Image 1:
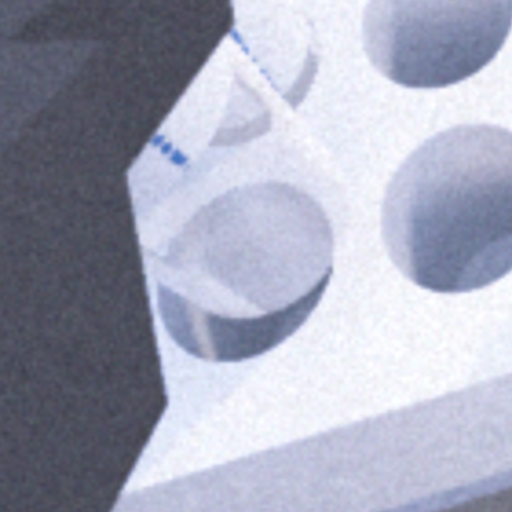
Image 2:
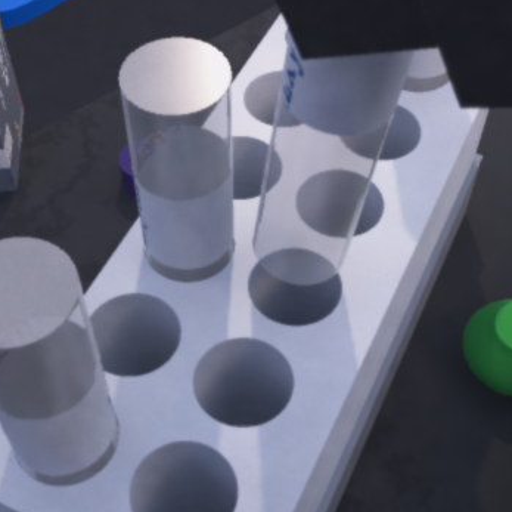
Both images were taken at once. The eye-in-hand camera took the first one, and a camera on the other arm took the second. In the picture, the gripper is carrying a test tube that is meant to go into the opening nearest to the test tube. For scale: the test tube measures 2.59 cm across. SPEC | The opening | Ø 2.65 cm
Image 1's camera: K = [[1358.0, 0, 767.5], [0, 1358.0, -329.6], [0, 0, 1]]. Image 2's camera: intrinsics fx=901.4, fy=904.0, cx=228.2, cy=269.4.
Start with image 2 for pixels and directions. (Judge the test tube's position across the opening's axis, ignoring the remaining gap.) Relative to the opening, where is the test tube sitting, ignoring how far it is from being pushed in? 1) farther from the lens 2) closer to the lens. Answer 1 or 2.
1
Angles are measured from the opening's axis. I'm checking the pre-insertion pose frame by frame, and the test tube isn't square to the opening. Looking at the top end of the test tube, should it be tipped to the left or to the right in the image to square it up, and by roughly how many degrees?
To the left, about 6°
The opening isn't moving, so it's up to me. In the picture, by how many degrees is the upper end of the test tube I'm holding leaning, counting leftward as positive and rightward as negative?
-6°
